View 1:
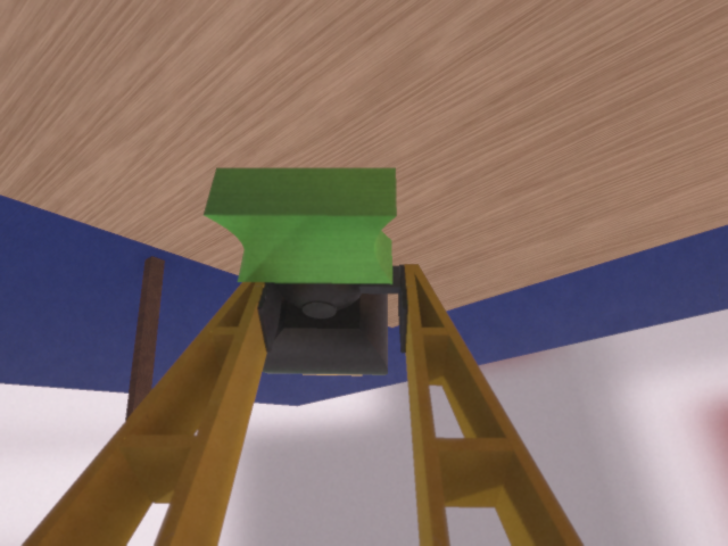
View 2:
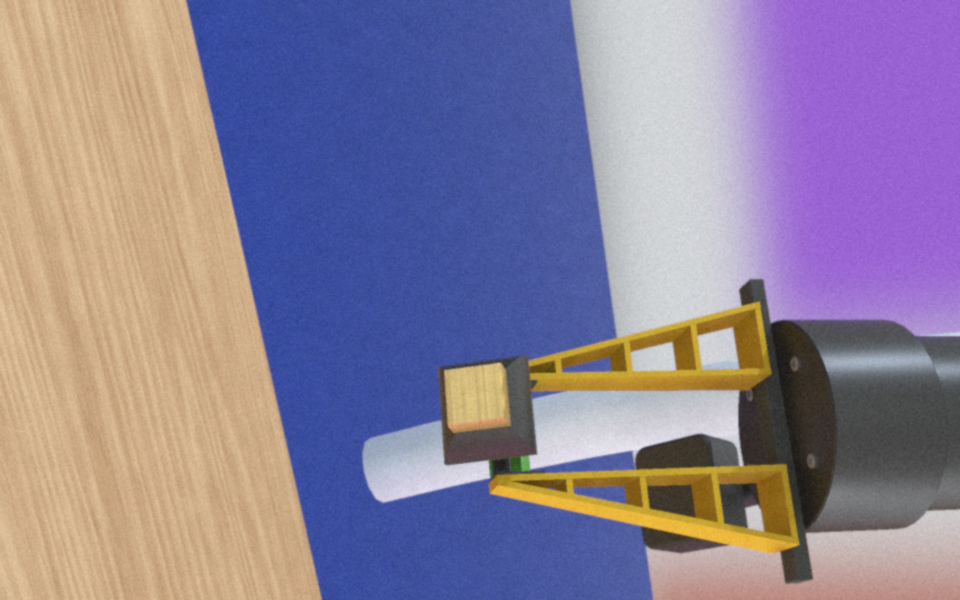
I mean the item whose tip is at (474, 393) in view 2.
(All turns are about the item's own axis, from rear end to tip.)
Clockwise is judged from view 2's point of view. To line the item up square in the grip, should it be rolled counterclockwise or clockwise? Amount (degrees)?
Clockwise, 1 degree
